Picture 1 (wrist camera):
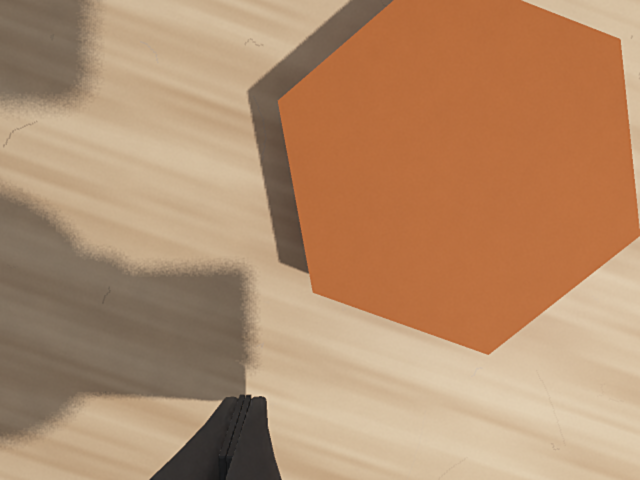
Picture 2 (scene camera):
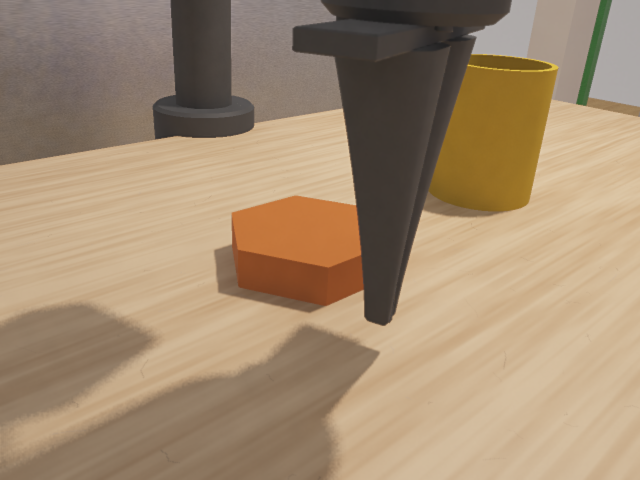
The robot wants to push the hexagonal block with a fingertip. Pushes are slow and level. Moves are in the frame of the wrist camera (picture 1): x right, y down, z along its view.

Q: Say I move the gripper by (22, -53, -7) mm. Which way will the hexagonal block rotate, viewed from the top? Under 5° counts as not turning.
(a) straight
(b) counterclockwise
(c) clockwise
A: c

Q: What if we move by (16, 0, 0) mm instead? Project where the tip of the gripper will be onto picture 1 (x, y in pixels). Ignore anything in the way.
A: (311, 412)

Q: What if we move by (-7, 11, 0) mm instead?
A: (218, 456)

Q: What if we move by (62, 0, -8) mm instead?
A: (513, 423)
